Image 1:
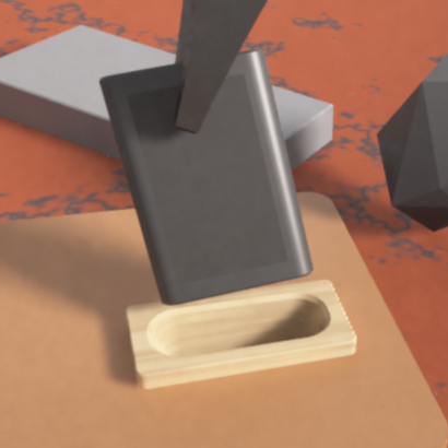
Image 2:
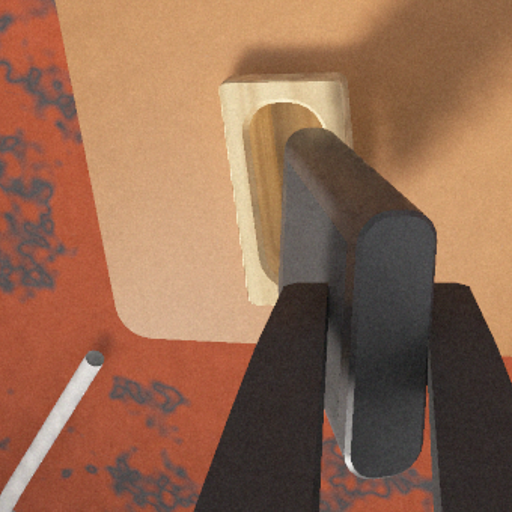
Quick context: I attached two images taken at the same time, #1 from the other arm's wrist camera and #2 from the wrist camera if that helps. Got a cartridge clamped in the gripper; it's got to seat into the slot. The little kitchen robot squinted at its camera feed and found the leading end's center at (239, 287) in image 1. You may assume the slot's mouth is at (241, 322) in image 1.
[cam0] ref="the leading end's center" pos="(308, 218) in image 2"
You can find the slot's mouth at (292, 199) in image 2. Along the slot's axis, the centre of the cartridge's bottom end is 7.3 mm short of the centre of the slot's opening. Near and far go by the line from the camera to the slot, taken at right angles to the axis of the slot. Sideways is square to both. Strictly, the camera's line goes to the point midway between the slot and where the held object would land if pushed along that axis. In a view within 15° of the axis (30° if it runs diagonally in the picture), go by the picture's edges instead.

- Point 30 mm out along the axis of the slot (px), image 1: (237, 225)
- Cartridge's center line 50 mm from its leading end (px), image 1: (188, 88)
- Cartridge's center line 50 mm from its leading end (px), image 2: (379, 329)
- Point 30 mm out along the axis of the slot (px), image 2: (245, 275)
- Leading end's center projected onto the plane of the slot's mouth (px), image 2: (317, 202)
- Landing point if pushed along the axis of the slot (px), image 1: (240, 309)
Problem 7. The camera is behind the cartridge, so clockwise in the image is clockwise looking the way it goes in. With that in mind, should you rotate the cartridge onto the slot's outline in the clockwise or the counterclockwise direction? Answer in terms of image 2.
Rotate it in the counterclockwise direction.
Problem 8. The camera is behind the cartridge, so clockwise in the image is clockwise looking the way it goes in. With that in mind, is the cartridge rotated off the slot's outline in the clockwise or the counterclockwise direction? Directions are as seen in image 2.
It's rotated off in the clockwise direction.
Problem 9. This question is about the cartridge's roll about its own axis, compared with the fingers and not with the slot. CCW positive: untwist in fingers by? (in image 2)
+3°
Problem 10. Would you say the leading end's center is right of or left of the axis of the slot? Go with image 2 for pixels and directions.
Right
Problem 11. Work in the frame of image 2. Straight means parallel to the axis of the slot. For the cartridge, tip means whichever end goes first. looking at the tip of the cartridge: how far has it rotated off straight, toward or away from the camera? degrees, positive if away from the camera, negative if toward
+22°
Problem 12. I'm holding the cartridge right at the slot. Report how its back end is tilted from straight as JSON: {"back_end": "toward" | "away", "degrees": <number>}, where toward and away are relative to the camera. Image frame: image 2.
{"back_end": "toward", "degrees": 22}
